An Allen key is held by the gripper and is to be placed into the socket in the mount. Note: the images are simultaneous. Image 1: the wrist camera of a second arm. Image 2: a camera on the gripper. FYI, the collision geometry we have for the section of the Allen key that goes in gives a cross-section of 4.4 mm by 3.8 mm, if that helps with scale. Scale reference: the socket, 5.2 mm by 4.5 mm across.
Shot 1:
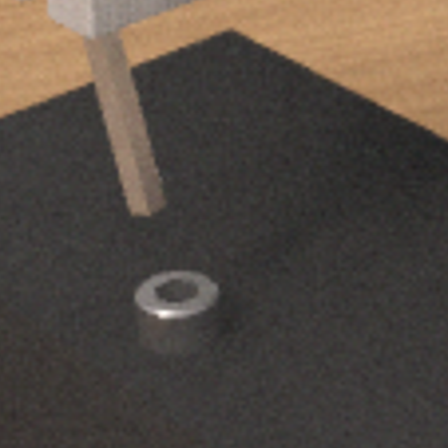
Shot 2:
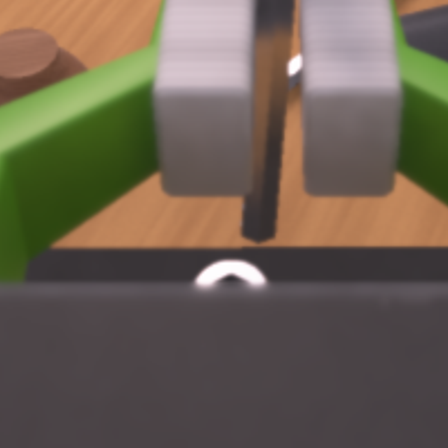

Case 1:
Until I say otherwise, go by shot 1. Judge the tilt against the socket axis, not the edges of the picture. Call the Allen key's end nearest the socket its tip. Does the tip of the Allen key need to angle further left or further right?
Further left
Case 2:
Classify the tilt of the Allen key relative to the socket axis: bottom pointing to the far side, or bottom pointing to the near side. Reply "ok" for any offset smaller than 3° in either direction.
ok
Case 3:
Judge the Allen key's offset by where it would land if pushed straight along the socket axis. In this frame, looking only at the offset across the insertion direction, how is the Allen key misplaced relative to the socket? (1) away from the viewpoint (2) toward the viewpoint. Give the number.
1
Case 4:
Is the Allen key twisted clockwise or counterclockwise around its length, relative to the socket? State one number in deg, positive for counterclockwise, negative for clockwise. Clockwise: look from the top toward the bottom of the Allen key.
0
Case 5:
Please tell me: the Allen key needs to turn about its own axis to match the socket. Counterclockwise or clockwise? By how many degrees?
0°
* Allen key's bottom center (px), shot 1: (148, 206)
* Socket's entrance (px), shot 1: (176, 291)
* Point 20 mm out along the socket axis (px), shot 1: (164, 125)
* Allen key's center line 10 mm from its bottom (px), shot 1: (126, 126)
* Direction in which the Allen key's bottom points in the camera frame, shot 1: [0.22, 0.82, 0.53]
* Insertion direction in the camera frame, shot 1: [0.07, 0.86, 0.51]
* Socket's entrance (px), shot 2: (230, 290)
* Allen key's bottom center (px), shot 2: (258, 232)
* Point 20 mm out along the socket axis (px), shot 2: (225, 168)
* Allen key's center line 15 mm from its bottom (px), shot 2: (266, 120)
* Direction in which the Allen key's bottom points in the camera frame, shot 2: [-0.07, 0.89, 0.45]
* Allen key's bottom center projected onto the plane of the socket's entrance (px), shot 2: (258, 285)
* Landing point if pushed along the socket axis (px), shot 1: (153, 281)
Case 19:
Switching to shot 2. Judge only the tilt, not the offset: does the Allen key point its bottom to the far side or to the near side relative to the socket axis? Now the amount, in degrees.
Near side, 8°
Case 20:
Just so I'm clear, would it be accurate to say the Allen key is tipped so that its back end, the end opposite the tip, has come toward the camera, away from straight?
No
